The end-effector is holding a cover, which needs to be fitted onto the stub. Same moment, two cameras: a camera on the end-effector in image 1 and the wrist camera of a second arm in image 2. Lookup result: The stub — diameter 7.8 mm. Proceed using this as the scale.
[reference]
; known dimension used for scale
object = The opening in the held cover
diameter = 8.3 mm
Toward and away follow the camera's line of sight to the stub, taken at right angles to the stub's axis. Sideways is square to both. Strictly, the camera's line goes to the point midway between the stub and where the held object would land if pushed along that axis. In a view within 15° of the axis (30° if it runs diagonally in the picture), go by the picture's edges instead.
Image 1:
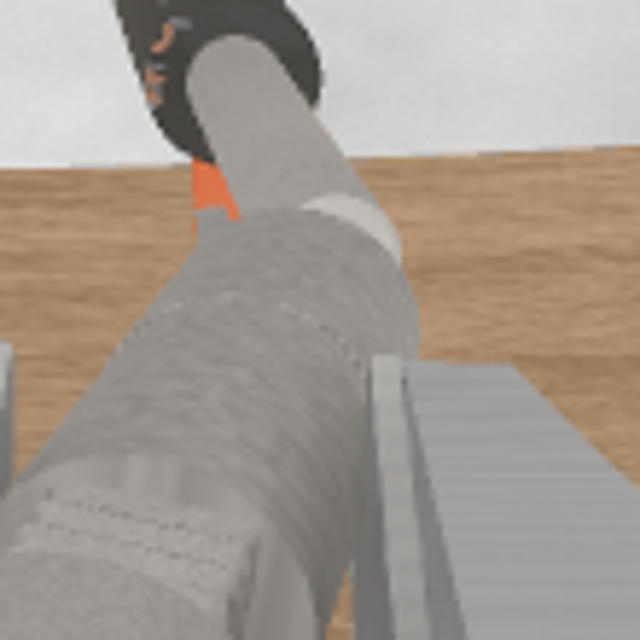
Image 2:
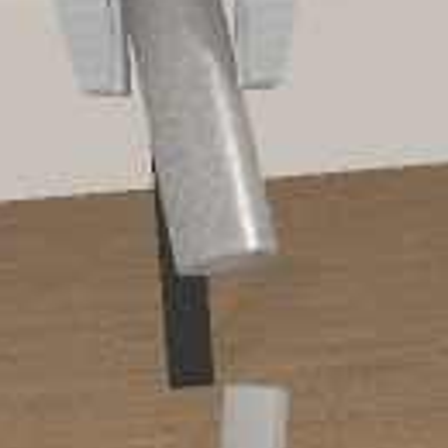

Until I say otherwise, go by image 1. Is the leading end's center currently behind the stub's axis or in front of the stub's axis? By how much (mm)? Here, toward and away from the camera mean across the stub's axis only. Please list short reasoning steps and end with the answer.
Image 1: leading end at [293, 330], stub at [336, 263]
Image 2: leading end at [227, 264], stub at [256, 386]
Let g be the gap along the axis, d the offset away from image 1's camera, and s the offset to the right in image 1
s ≈ -3.7 mm
In image 1 it looks 1.9 mm out along the axis: 0.3 g + 0.95 d + 0.04 s = 1.9
In image 2 it looks 14.9 mm out along the axis: 1.0 g + 0.03 d - 0.01 s = 14.9
Solving: g = 14.9 mm, d = -2.6 mm
=> 2.6 mm in front
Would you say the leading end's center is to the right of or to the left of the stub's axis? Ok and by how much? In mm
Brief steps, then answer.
Leading end at [293, 330], stub at [336, 263]
Gap along the axis ≈ 14.9 mm
Pushed straight on, it lands at [259, 255]
Its miss has a component of 64.7 px to the left
Scale that way ≈ 17.58 px/mm
Offset = 64.7 / 17.58 = 3.7 mm
=> 3.7 mm left
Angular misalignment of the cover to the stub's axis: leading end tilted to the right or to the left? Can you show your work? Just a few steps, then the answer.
Leading end at [293, 330]
30 mm back along its center line: [185, 532]
If it were straight, that would be at [393, 552]
The difference has a component of 176.2 px to the left
At about 26.18 px/mm, that's 176.2 / 26.18 = 6.7 mm
Its tail end leans asin(6.7 / 30) = 13° that way, so its leading end points to the right
=> right
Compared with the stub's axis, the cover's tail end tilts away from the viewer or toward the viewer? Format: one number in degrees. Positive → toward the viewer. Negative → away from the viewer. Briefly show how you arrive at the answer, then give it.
Leading end at [293, 330]
30 mm back along its center line: [185, 532]
If it were straight, that would be at [393, 552]
The difference has a component of 98.8 px toward the viewer
At about 23.77 px/mm, that's 98.8 / 23.77 = 4.2 mm
Its tail end leans asin(4.2 / 30) = 8° that way, so its leading end points away from the viewer
=> +8
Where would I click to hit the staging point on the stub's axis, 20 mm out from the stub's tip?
[396, 368]
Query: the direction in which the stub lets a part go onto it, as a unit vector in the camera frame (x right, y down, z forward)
[-0.08, -0.04, 1.00]
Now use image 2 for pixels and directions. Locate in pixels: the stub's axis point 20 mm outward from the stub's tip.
[265, 225]
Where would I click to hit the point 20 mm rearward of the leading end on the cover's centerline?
[196, 113]
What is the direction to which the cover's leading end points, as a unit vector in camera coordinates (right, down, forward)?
[0.19, 0.97, -0.18]
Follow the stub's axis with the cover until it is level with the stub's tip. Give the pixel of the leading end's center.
[220, 383]
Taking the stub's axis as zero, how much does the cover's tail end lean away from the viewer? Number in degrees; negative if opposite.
+1
